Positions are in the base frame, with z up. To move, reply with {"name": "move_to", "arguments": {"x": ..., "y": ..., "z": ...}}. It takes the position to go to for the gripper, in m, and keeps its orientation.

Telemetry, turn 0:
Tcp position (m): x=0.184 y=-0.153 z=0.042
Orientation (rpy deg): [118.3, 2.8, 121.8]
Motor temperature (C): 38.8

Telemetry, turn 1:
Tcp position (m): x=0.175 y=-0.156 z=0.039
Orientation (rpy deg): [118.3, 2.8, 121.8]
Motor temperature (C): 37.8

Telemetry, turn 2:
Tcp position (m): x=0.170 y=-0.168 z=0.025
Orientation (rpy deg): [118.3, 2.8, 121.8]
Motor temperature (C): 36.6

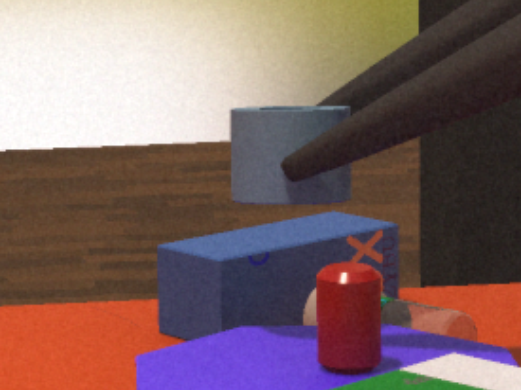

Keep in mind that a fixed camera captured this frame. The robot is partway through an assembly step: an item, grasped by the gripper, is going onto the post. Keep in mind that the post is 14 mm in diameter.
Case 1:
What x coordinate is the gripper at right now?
0.170 m

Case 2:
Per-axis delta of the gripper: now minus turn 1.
x=-0.005 y=-0.012 z=-0.014

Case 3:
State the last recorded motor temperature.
36.6 C

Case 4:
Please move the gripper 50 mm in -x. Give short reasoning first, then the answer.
Now at x=0.170 y=-0.168 z=0.025
Move by x=-0.050 y=0.000 z=0.000
x: 0.170 - 0.050 = 0.120
y: -0.168 + 0.000 = -0.168
z: 0.025 + 0.000 = 0.025
So: {"name": "move_to", "arguments": {"x": 0.120, "y": -0.168, "z": 0.025}}
